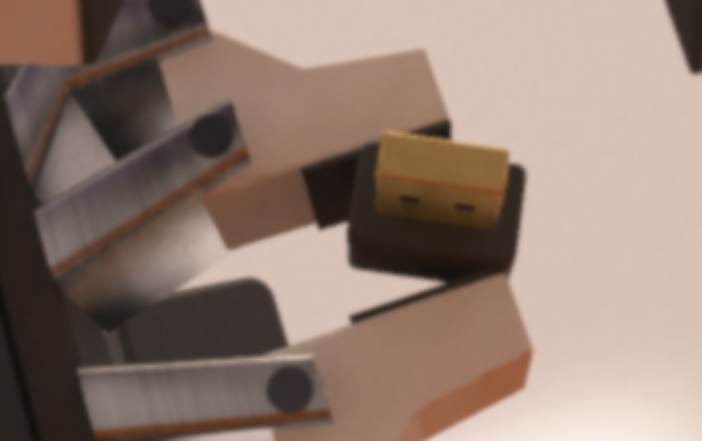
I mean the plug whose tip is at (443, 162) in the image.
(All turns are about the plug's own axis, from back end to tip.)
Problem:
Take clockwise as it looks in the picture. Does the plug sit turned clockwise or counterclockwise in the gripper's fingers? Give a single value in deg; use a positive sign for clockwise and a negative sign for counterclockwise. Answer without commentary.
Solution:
27
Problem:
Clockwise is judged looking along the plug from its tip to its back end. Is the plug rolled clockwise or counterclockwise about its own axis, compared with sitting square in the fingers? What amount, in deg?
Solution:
Clockwise, 27°
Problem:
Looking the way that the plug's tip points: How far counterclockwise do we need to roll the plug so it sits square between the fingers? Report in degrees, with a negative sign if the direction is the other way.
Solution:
-27
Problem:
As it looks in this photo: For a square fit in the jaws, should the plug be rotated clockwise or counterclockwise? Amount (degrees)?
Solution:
Counterclockwise, 27°
